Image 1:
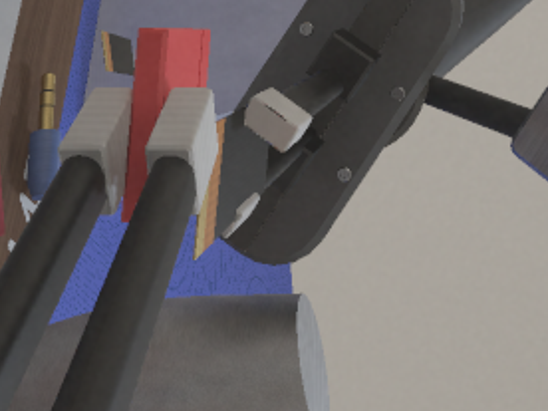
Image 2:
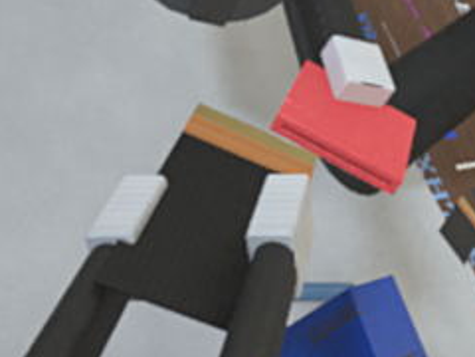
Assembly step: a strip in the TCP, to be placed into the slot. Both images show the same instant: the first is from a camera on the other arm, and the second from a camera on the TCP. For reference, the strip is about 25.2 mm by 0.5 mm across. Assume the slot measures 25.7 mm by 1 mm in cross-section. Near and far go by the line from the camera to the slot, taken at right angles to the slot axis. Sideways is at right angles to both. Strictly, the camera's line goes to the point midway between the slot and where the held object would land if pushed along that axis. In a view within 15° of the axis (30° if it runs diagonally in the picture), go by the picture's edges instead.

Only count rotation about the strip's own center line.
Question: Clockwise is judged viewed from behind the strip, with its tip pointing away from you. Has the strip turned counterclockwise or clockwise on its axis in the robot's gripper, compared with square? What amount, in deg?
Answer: clockwise, 29.2 degrees

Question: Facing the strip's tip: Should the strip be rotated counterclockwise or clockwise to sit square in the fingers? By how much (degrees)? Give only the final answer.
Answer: clockwise, 29.2 degrees

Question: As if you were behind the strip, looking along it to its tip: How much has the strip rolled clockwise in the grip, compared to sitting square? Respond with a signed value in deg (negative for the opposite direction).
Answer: +29.2

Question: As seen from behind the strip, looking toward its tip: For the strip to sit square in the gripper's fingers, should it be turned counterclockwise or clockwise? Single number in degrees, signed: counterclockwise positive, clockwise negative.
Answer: +29.2
